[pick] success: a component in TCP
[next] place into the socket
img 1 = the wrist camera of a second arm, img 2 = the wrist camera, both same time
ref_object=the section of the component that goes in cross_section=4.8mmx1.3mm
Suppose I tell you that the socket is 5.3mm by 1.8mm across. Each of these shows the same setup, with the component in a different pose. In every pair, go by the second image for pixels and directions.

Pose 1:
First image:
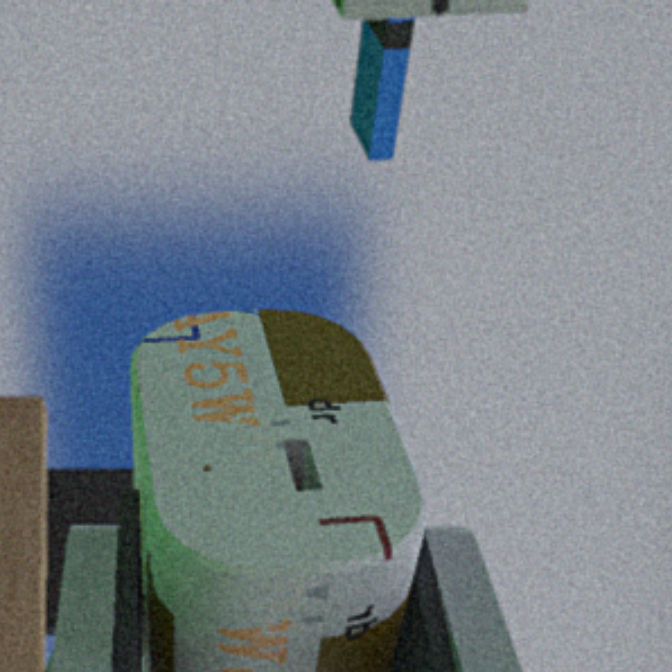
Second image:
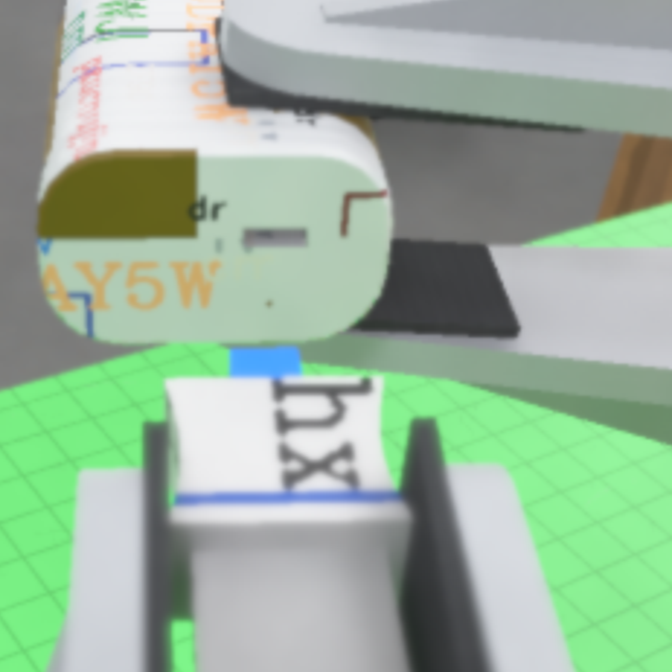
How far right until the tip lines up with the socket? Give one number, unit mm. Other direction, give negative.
1.9
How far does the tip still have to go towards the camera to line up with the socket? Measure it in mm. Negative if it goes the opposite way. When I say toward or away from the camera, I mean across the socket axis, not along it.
-2.6
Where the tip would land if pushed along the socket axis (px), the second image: (248, 213)

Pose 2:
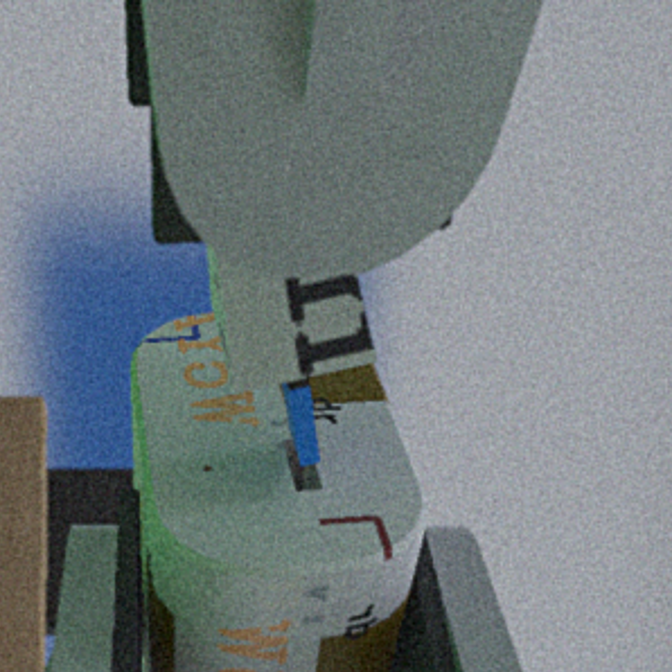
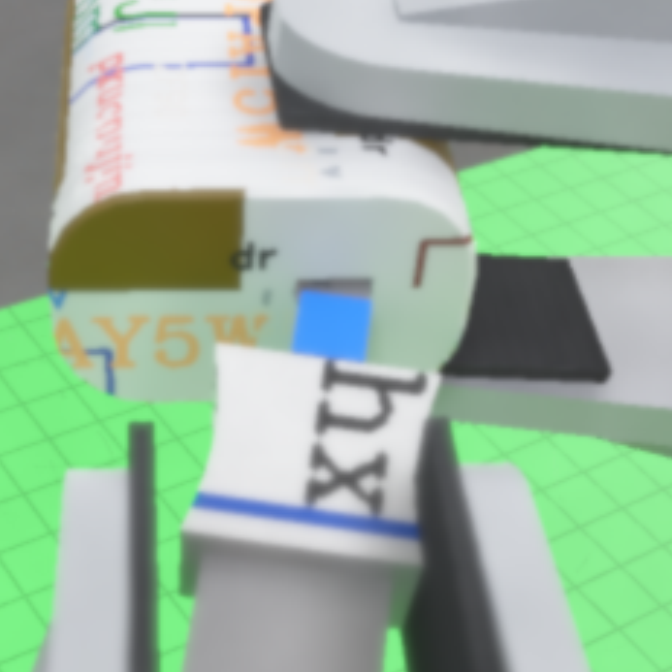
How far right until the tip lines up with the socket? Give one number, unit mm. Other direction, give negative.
0.0
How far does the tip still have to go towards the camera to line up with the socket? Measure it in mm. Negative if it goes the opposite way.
-0.1
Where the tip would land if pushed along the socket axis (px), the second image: (333, 288)

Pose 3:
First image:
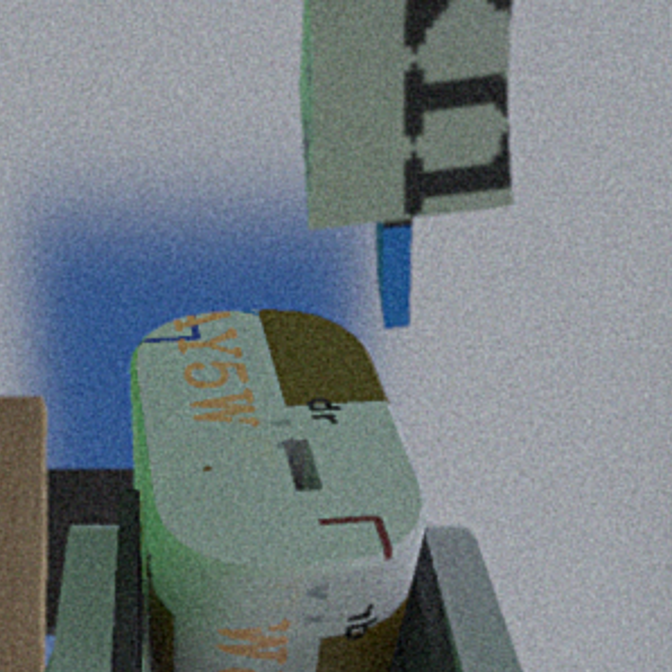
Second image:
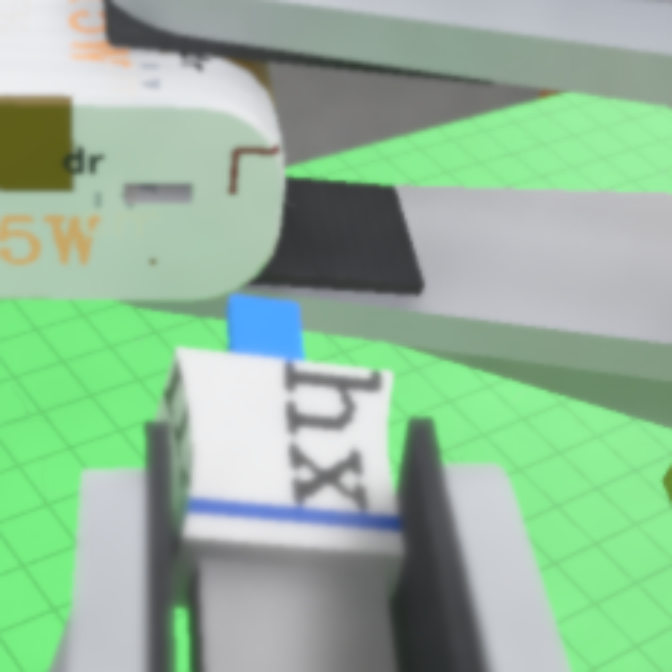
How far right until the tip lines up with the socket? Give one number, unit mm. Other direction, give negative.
-6.7
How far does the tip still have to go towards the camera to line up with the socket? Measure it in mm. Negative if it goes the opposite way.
-1.1
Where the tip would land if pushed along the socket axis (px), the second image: (245, 171)

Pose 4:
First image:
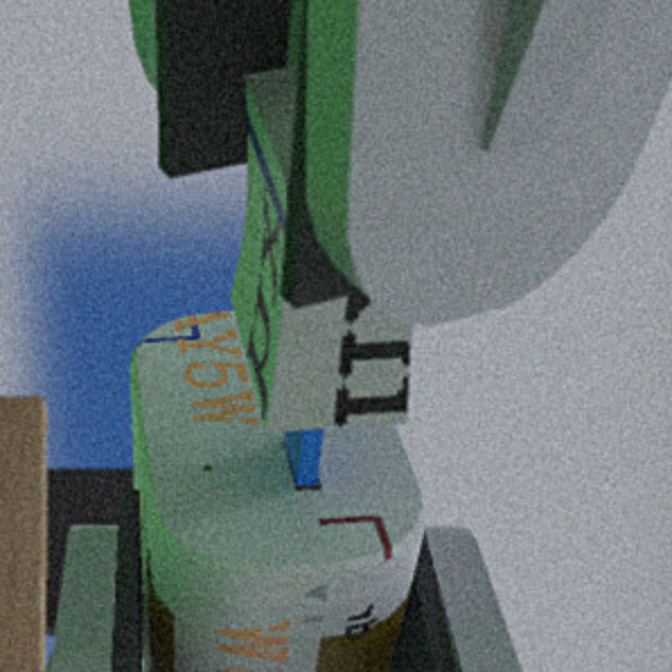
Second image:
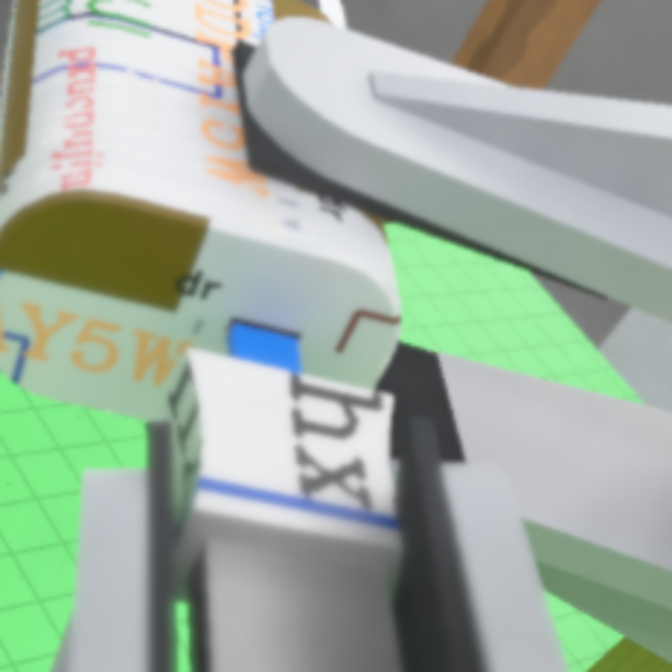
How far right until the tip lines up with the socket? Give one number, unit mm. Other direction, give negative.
0.1
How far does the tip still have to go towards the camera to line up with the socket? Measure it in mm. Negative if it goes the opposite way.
0.1
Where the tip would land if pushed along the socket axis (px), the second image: (262, 336)

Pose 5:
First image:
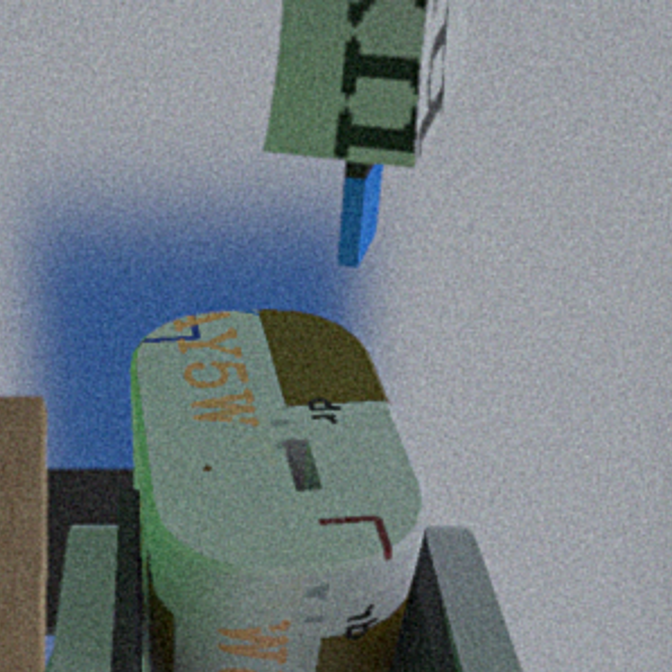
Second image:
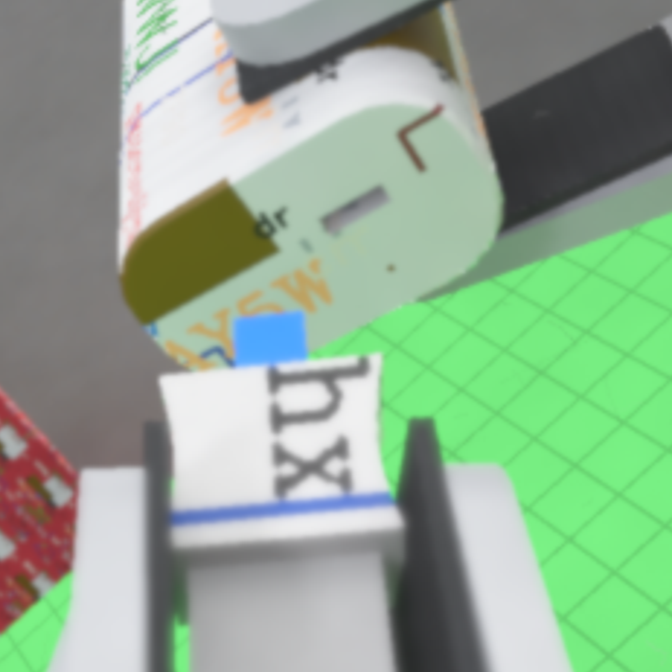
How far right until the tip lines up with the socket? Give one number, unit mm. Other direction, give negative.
7.0
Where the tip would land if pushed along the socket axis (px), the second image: (260, 217)

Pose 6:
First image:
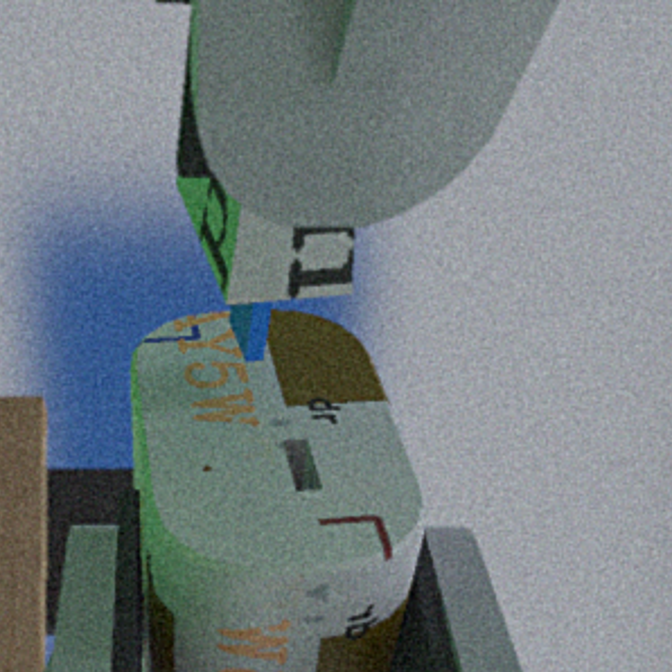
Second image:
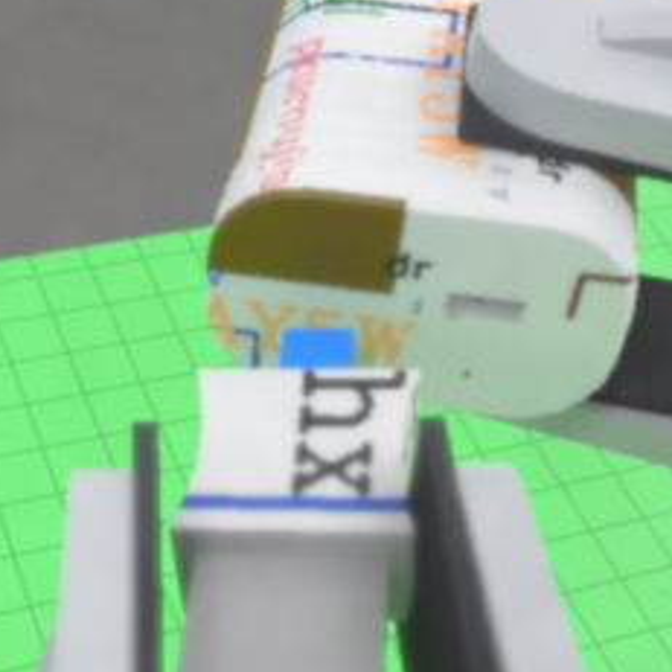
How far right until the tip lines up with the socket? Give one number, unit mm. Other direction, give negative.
11.0
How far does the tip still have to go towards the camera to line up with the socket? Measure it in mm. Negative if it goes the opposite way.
2.2
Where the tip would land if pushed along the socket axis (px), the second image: (323, 312)
